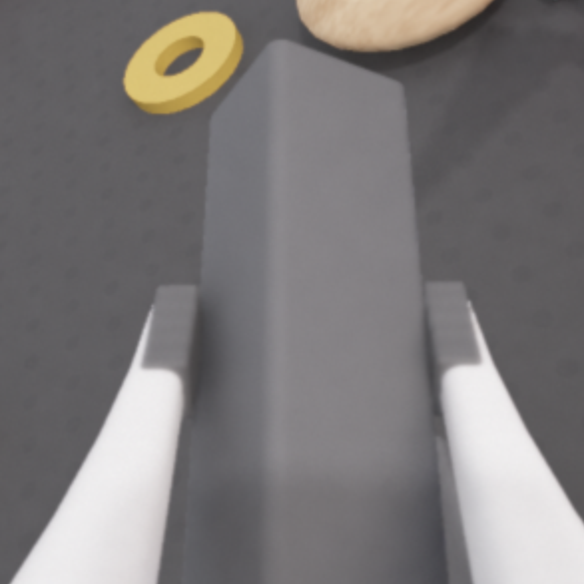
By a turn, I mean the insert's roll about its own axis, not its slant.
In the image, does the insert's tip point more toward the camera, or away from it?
away

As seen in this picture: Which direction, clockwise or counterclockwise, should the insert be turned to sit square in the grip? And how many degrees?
30.2° counterclockwise

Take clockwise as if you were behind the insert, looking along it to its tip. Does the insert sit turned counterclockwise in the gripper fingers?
no

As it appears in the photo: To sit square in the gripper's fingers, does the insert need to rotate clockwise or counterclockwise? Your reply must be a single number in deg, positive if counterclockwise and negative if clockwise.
30.2

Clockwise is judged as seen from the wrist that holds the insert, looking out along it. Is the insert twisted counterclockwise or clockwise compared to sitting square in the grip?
clockwise
